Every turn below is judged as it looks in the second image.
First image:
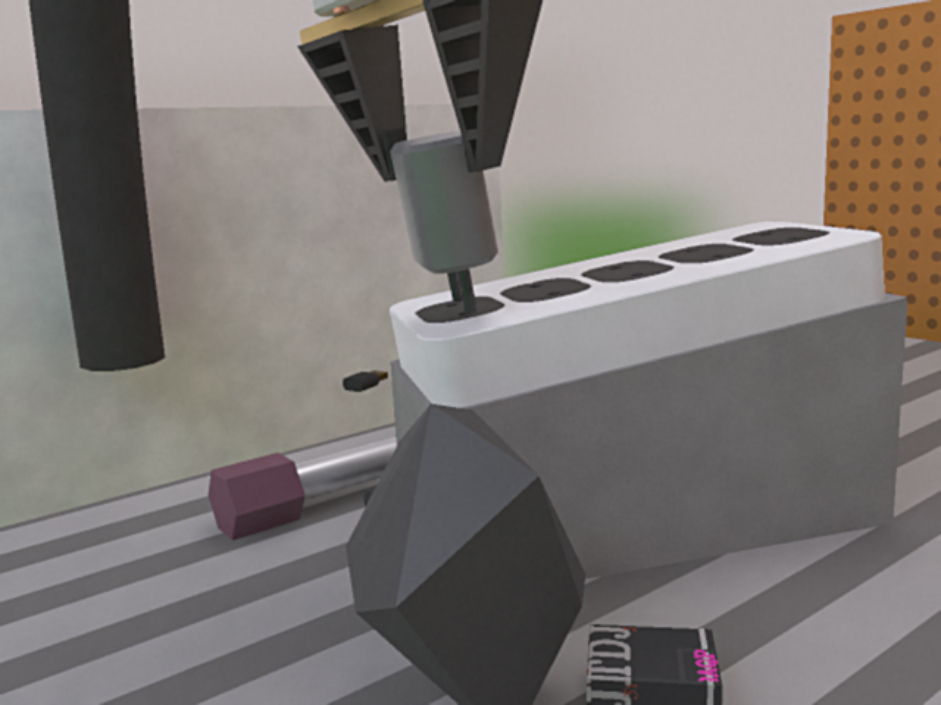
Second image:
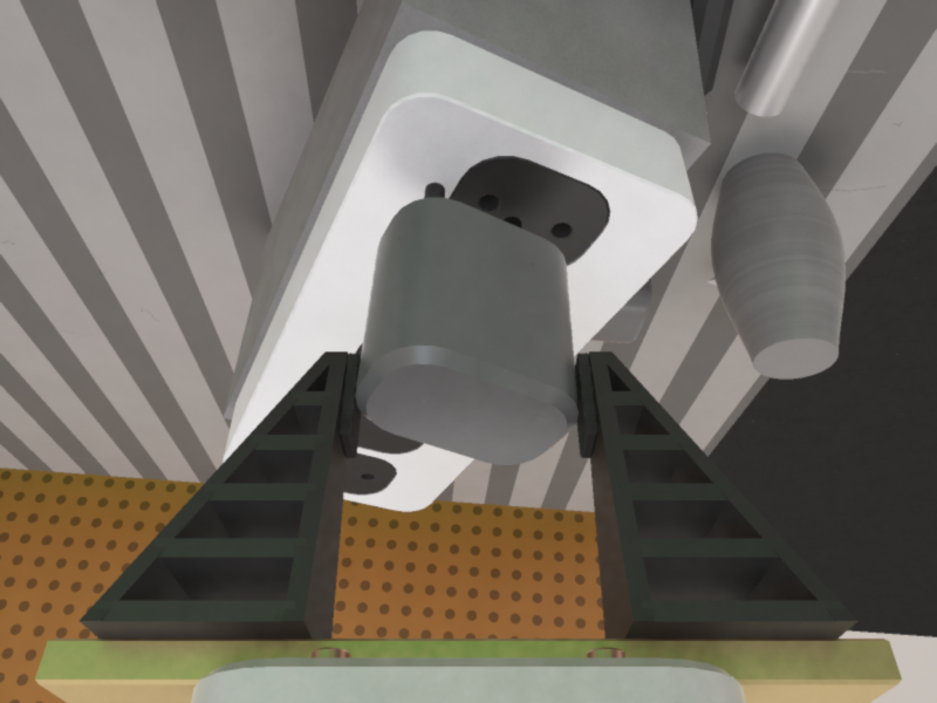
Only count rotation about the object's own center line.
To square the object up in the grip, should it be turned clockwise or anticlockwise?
Anticlockwise
